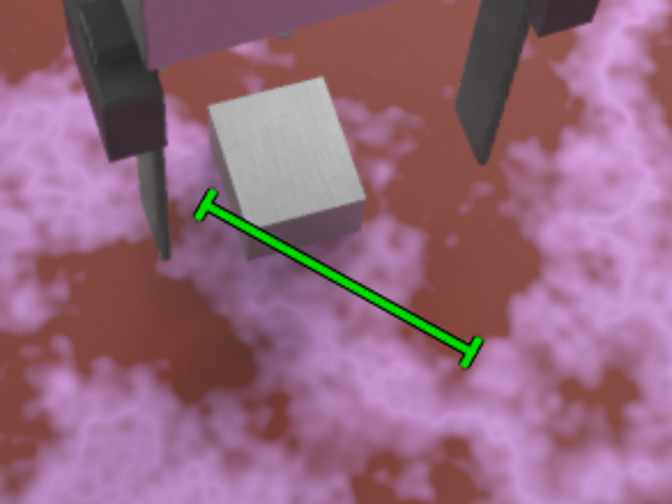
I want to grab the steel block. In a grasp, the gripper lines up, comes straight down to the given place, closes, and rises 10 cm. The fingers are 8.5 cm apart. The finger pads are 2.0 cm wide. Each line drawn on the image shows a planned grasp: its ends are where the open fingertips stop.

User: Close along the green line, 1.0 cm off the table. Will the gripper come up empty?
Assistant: Yes.
